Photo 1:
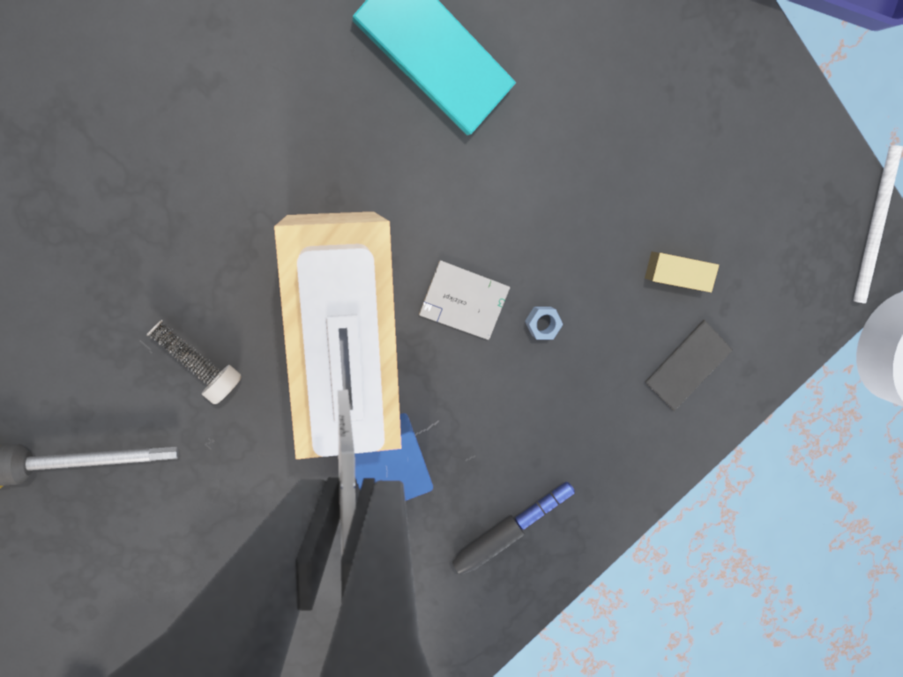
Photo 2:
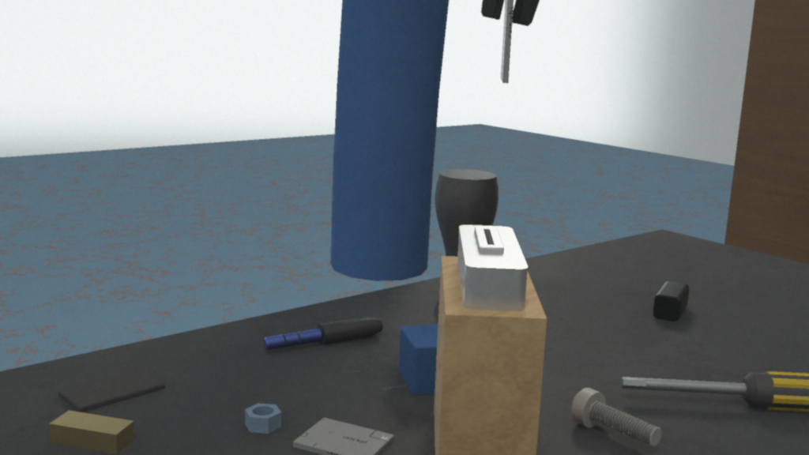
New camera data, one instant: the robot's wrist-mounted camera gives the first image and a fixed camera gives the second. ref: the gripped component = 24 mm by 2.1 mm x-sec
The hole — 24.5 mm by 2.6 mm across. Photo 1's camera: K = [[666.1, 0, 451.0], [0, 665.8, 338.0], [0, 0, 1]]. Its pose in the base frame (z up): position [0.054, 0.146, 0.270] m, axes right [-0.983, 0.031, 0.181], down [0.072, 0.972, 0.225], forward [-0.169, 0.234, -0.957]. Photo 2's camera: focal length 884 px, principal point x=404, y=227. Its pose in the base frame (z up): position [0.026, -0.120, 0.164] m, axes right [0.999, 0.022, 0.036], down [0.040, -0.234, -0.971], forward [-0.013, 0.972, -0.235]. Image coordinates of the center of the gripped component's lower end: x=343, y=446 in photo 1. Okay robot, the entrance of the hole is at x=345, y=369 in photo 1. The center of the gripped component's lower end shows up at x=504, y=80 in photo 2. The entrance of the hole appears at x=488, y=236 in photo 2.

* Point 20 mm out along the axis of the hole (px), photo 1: x=348, y=390
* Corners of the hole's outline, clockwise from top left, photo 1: x=338, y=328, x=347, y=327, x=353, y=410, x=344, y=411
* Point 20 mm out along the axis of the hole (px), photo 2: x=492, y=183
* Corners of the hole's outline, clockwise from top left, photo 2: x=483, y=228, x=489, y=228, x=494, y=245, x=487, y=244
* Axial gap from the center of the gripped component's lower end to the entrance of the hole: 57.0 mm
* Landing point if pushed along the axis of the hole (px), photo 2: x=494, y=236
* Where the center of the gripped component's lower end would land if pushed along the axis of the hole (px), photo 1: x=338, y=370

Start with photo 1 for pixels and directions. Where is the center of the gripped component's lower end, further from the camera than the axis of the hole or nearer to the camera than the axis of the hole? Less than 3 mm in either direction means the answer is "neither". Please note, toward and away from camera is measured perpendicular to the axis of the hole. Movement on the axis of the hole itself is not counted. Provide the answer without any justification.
neither

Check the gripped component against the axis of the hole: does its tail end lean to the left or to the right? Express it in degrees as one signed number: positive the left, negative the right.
0

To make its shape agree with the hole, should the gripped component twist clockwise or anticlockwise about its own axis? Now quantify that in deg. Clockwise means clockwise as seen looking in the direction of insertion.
Anticlockwise, 3°

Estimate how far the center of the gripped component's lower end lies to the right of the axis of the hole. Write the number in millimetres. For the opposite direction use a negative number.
-2.1

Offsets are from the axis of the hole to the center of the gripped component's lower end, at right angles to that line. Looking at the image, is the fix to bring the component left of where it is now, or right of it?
The fix is to bring it right.
